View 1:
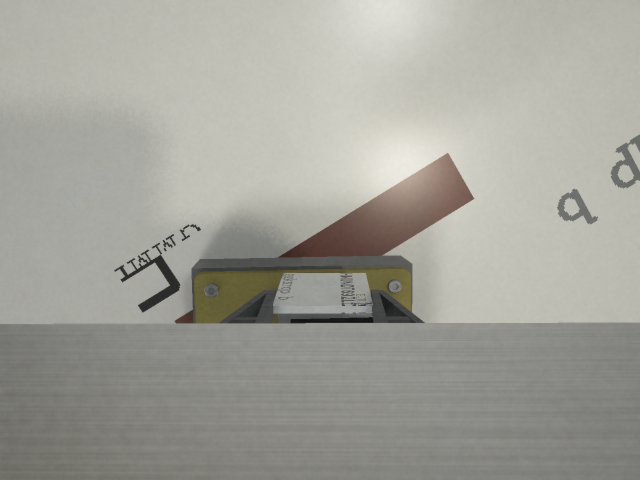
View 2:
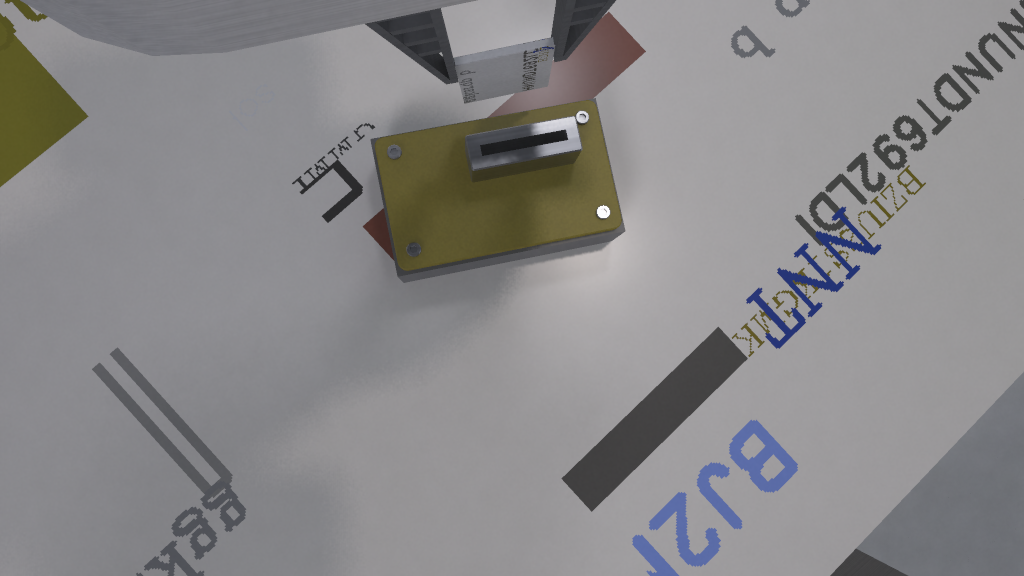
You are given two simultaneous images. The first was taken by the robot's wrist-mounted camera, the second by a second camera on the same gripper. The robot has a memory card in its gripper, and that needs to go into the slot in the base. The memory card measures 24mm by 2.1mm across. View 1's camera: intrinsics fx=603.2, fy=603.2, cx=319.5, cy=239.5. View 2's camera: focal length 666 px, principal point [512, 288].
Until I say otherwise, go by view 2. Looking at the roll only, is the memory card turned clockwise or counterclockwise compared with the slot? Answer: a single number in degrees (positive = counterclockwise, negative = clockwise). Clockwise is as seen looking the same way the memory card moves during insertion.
0
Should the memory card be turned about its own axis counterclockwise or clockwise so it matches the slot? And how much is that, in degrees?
0 degrees
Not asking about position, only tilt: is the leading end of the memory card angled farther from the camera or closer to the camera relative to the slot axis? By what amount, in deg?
6 degrees farther
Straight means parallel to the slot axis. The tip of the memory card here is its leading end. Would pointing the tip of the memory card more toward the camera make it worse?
No
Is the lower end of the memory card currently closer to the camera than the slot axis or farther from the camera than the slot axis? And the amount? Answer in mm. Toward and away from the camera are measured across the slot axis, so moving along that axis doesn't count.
12.4 mm farther
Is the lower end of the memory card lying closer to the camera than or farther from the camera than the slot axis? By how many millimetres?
12.4 mm farther
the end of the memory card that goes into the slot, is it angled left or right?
right
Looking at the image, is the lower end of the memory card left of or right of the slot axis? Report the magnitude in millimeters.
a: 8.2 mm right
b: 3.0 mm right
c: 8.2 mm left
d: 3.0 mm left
c
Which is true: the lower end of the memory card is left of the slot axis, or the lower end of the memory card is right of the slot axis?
left
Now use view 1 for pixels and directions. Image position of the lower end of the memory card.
[324, 276]
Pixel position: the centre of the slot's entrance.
[332, 323]
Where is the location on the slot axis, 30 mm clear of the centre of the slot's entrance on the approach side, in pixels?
[343, 353]
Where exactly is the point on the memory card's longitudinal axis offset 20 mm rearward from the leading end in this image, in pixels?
[323, 295]
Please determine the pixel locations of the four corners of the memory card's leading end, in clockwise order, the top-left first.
[283, 273], [365, 272], [365, 279], [283, 280]
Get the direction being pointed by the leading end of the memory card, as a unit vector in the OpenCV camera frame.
[0.02, -0.19, 0.98]
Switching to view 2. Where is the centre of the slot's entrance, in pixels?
[524, 142]
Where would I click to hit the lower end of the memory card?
[505, 91]
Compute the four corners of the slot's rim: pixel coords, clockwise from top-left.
[479, 145], [565, 129], [568, 140], [482, 156]
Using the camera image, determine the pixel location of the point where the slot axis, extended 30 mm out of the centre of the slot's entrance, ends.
[535, 104]
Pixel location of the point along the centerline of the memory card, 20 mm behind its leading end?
[504, 68]
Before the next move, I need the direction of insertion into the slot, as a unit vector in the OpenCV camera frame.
[-0.07, 0.09, 0.99]
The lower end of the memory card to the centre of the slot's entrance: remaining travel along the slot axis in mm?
2.3 mm
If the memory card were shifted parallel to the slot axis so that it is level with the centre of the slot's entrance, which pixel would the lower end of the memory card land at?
[505, 94]
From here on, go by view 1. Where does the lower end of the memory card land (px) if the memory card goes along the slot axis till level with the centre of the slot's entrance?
[323, 275]
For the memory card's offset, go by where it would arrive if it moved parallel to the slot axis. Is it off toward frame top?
Yes
